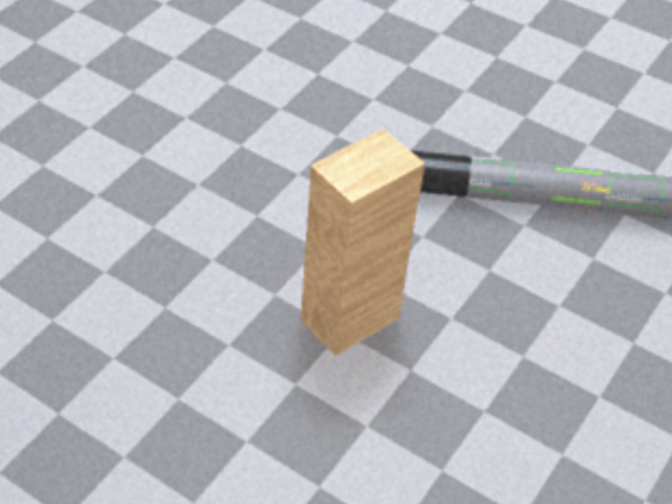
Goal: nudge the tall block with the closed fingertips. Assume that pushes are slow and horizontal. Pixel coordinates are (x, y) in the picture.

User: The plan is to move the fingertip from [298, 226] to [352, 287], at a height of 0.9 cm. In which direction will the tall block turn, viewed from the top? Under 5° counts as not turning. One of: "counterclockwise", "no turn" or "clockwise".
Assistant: clockwise
